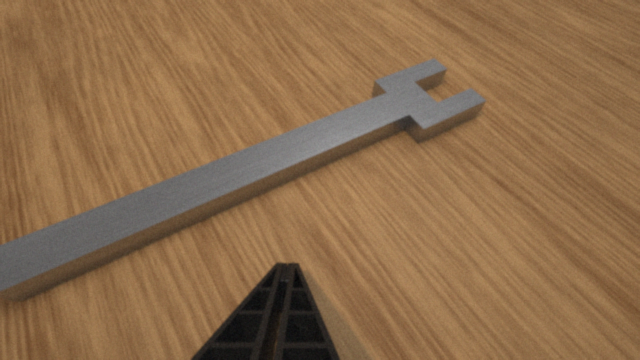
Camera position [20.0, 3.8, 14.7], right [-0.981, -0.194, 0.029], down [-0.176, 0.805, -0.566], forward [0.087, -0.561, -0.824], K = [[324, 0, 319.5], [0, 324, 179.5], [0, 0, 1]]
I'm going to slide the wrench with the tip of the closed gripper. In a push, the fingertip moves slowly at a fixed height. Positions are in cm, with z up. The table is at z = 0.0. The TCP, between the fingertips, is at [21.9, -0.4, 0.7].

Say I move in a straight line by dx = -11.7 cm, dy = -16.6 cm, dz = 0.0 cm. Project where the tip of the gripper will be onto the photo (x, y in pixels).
[513, 77]

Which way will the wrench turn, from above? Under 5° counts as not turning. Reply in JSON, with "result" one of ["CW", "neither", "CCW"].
{"result": "neither"}
